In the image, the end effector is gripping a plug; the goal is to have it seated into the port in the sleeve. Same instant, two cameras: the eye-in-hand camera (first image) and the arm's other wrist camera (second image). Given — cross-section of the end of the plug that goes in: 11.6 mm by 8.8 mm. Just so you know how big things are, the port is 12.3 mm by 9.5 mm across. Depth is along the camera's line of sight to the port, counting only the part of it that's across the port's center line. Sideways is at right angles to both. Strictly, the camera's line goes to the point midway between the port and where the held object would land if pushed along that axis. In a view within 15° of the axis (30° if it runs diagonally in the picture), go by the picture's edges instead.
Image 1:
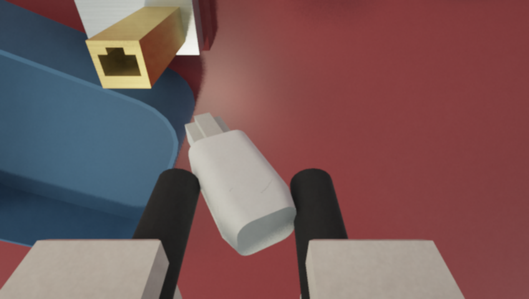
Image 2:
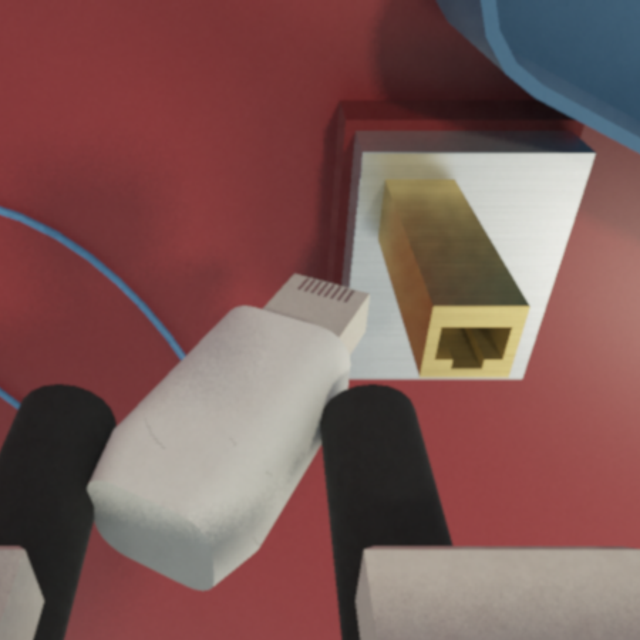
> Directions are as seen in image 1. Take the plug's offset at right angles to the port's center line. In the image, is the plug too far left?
No
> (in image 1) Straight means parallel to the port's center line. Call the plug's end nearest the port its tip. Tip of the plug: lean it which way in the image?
Right
